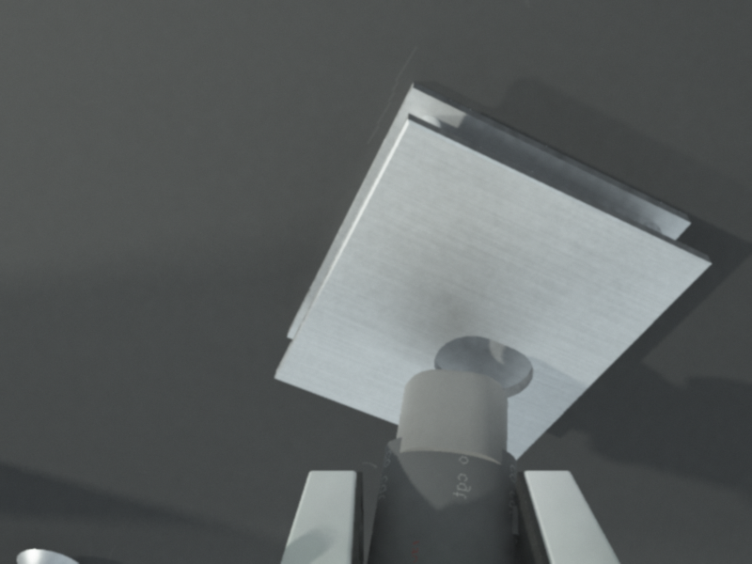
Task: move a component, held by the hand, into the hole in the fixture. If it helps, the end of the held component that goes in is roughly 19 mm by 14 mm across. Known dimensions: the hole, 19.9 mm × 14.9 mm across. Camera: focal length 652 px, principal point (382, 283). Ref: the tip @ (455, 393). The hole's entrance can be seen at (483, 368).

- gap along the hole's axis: 9.0 mm
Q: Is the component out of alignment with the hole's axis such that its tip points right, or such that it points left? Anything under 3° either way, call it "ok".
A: right
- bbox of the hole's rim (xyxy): [434, 336, 533, 399]
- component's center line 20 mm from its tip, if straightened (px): (454, 485)
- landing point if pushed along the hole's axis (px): (455, 358)
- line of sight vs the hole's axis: 45°
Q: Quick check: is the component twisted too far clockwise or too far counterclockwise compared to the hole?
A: counterclockwise
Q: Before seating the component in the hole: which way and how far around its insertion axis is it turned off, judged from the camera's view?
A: counterclockwise 25°
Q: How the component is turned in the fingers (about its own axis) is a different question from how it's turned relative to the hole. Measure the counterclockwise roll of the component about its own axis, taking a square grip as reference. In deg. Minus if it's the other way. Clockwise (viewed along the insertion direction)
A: 2
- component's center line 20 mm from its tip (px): (447, 493)
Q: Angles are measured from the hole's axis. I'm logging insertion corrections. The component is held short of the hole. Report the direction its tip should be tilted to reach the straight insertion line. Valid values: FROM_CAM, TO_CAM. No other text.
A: FROM_CAM
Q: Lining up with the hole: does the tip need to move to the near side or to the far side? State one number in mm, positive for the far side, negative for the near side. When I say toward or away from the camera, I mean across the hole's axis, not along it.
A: 2.8
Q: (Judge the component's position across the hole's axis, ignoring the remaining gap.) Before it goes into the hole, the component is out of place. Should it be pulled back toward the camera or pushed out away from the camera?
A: Pushed out
